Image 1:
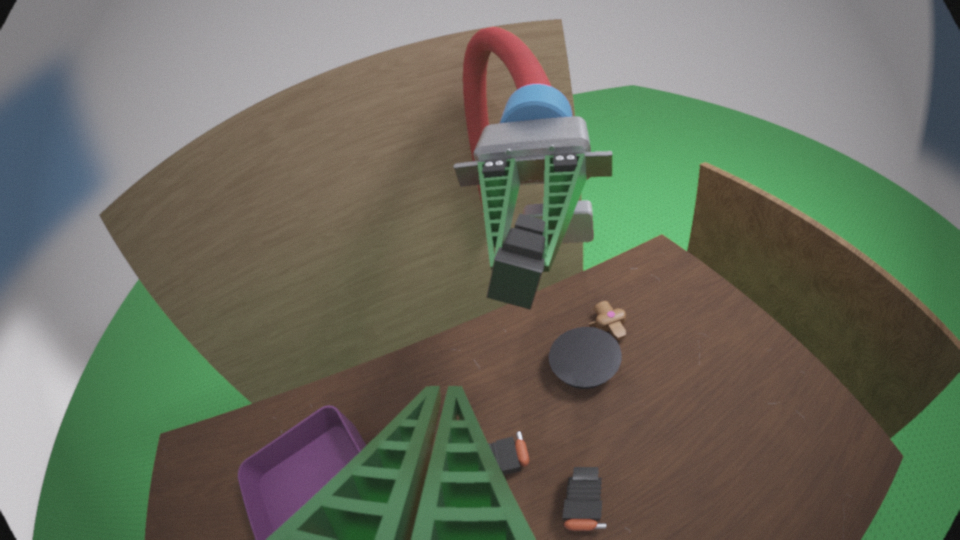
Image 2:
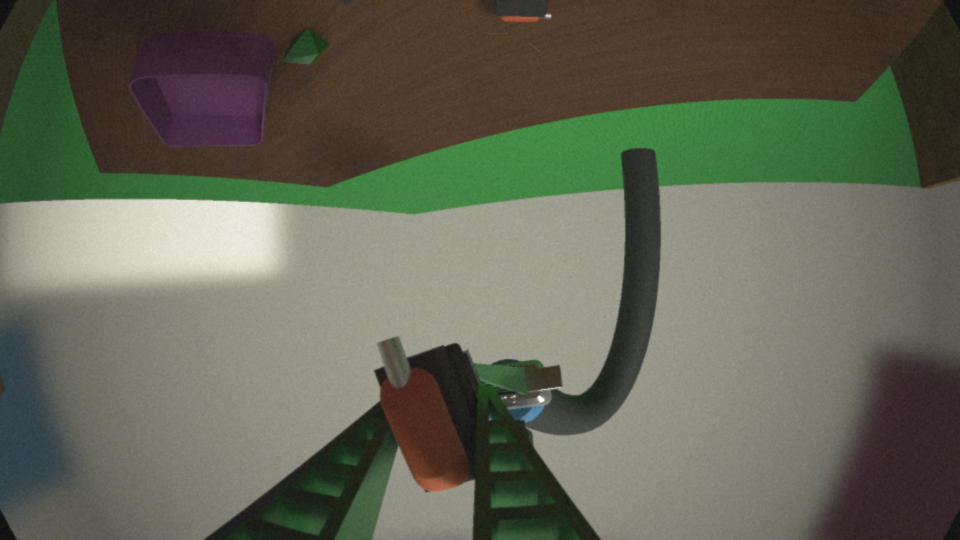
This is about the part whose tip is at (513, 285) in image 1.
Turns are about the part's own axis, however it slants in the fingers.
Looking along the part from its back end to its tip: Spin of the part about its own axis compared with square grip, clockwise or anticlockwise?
Anticlockwise
